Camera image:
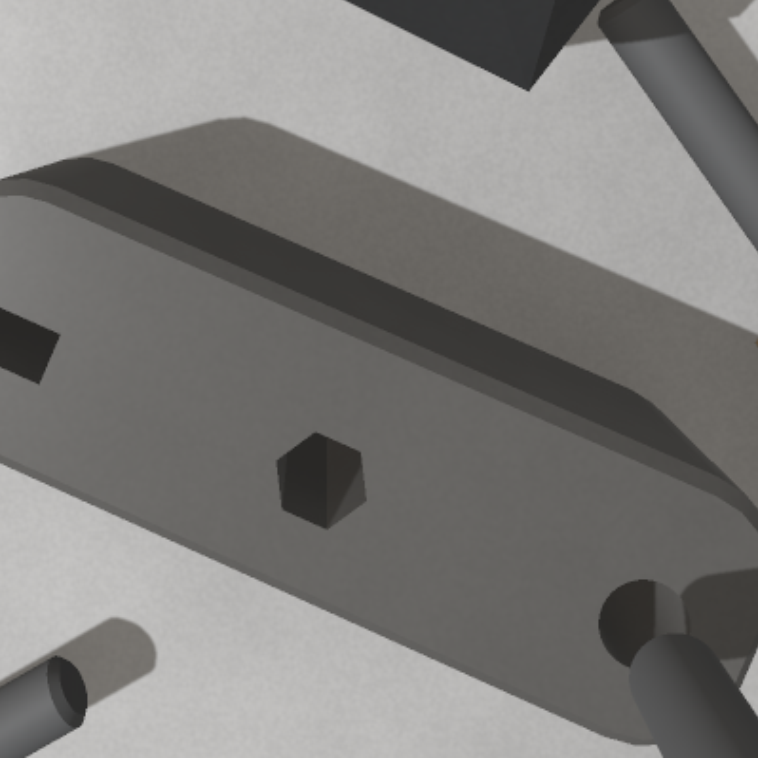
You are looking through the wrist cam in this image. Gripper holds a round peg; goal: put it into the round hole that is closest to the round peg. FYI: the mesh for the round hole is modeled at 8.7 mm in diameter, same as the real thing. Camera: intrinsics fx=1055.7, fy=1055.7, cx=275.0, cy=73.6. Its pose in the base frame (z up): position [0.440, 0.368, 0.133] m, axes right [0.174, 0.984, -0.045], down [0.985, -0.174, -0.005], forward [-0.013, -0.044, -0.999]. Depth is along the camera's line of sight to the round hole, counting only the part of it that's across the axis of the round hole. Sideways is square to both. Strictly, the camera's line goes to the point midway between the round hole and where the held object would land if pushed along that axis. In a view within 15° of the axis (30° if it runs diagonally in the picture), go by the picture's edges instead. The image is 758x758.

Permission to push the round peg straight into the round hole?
Yes. It's lined up and straight, so slide it straight in.

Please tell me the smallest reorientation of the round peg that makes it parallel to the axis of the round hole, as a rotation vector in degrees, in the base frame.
[0, 0, 0]

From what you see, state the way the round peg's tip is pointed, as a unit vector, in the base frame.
[0.00, 0.00, -1.00]

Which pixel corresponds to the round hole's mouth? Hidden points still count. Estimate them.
(644, 625)

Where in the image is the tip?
(672, 673)

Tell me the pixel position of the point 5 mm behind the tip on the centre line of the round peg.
(692, 707)

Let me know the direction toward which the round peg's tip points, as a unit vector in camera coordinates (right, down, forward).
[0.04, 0.01, 1.00]

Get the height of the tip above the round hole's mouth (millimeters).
7.9 mm

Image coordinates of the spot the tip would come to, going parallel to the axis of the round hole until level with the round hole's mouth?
(645, 627)
